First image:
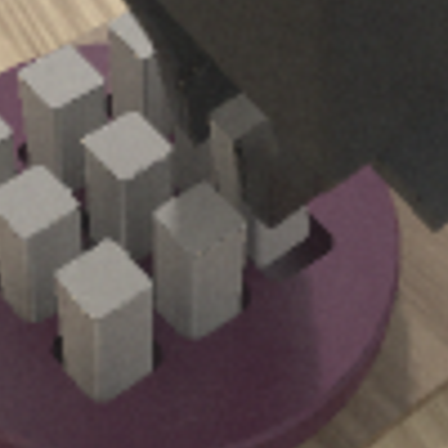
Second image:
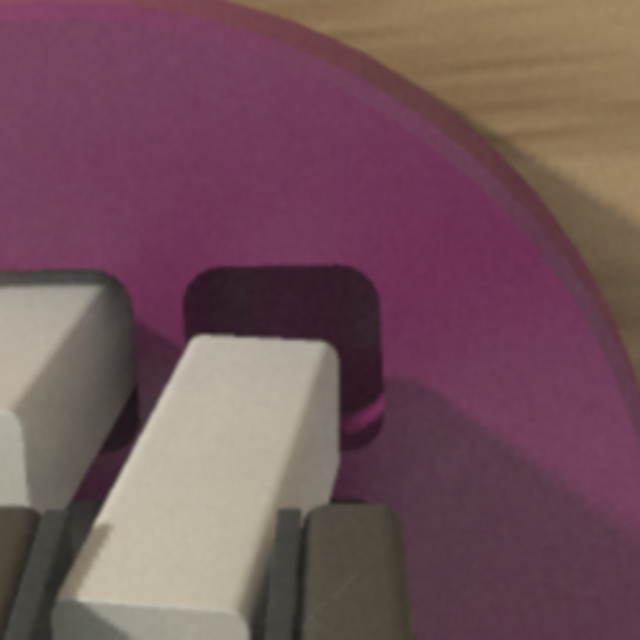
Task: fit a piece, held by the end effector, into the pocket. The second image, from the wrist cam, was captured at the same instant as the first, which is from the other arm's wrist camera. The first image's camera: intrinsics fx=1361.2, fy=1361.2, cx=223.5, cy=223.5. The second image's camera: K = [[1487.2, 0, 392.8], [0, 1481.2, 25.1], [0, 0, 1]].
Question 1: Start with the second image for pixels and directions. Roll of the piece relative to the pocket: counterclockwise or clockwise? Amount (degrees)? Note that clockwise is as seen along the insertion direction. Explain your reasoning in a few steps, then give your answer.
Across its tip, its midline runs from (191, 401) to (338, 409)
Matched to the pocket, that would run from (191, 404) to (338, 406)
So it's rolled about 3° clockwise
So: clockwise, 3 degrees
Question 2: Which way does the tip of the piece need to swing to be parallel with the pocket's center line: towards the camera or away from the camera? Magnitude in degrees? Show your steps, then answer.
If it were straight, the piece would be seen about 25° from end-on
It's seen about 32° from end-on
Its tail end leans 32 - 25 = 7° away from the camera, so its tip points towards the camera
So: away, 7 degrees
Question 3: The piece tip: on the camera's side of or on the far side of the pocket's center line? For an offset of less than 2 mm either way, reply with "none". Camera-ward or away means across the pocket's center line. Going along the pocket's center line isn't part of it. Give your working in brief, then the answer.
The second image: tip at (264, 405), pocket at (283, 359)
The first image: tip at (266, 231), pocket at (281, 237)
Let g be the gap along the axis, d the offset away from the second image's camera, and s the offset to the right in the second image
s ≈ -0.4 mm
In the second image it looks 4.9 mm out along the axis: 0.4 g + 0.92 d = 4.9
In the first image it looks 1.0 mm out along the axis: 0.59 g - 0.35 d - 0.73 s = 1.0
Solving: g = 3.5 mm, d = 3.8 mm
So: far side
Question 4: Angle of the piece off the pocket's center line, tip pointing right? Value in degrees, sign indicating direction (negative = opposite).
1
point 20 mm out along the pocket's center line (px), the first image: (287, 185)
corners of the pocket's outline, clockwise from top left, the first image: (220, 231), (285, 189), (341, 243), (276, 287)
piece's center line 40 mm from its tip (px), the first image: (255, 122)
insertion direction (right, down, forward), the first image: [-0.04, 0.59, 0.81]
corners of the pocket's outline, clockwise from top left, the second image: (179, 267), (378, 263), (386, 451), (191, 453)
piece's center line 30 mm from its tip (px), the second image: (190, 593)
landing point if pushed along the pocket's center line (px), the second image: (268, 391)
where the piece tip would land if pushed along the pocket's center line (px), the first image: (265, 239)
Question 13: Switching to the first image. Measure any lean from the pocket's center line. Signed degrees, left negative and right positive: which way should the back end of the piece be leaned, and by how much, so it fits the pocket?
+7°
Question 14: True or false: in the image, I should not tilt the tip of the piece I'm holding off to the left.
False
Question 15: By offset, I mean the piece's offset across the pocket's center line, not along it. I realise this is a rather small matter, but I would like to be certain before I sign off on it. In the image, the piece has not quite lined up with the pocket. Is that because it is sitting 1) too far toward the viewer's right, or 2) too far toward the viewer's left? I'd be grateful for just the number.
2
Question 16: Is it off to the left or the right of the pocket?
left
